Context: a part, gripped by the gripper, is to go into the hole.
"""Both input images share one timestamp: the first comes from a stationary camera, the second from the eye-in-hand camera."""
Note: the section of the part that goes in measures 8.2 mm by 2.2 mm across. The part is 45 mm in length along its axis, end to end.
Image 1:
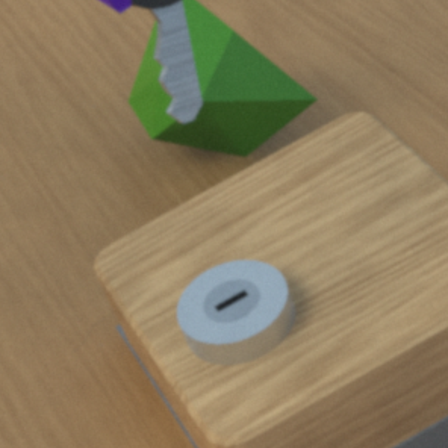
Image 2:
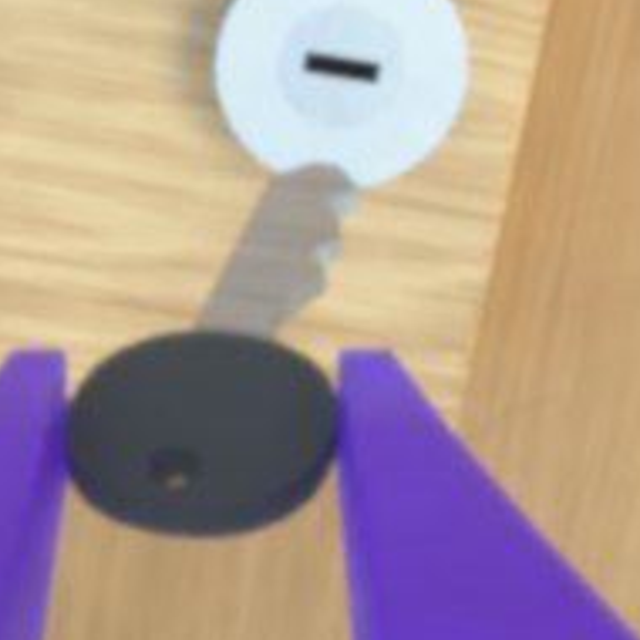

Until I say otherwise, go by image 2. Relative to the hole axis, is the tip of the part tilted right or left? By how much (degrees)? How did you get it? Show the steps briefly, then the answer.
Tip at [326, 173]
30 mm back along its center line: [222, 386]
If it were straight, that would be at [341, 289]
The difference has a component of 117.3 px left
At about 13.3 px/mm, that's 117.3 / 13.3 = 8.8 mm
Its tail end leans asin(8.8 / 30) = 17° that way, so its tip points right
So: 17° right

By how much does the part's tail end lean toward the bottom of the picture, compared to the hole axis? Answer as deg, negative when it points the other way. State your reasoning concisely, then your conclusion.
Tip at [326, 173]
30 mm back along its center line: [222, 386]
If it were straight, that would be at [341, 289]
The difference has a component of 109.4 px toward the bottom of the picture
At about 12.45 px/mm, that's 109.4 / 12.45 = 8.8 mm
Its tail end leans asin(8.8 / 30) = 17° that way, so its tip points toward the top of the picture
So: +17

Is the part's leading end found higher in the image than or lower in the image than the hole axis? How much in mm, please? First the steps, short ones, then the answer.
Tip at [326, 173], hole at [341, 67]
Gap along the axis ≈ 57.0 mm
Pushed straight in, it lands at [307, 24]
Its miss has a component of 42.8 px toward the top of the picture
Scale that way ≈ 8.9 px/mm
Offset = 42.8 / 8.9 = 4.8 mm
So: 4.8 mm higher

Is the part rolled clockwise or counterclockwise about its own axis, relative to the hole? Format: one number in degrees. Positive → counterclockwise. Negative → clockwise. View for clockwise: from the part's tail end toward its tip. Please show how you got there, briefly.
Across its tip, its midline runs from [312, 171] to [340, 175]
Matched to the hole, that would run from [312, 169] to [340, 177]
So it's rolled about 10° counterclockwise
So: +10

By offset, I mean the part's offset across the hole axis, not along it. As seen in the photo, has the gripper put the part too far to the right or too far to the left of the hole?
It has put it too far to the left.

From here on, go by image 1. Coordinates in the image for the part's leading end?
[186, 121]

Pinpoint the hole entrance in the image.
[231, 300]

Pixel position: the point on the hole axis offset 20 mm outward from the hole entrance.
[208, 242]

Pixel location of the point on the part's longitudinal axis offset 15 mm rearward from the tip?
[172, 53]

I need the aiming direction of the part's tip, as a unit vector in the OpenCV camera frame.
[0.21, 0.93, 0.29]

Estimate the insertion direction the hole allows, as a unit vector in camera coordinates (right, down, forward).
[0.33, 0.71, 0.63]

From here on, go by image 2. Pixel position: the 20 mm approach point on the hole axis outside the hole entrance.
[350, 115]

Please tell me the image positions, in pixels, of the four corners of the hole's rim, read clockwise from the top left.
[305, 50], [381, 63], [377, 84], [301, 71]

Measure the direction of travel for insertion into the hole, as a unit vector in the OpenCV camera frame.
[0.00, -0.33, 0.95]

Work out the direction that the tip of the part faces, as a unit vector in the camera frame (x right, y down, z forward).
[0.29, -0.57, 0.77]

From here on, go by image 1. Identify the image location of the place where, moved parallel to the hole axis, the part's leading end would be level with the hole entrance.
[255, 301]

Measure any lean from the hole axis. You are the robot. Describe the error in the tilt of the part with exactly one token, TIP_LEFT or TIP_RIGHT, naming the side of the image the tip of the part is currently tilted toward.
TIP_LEFT
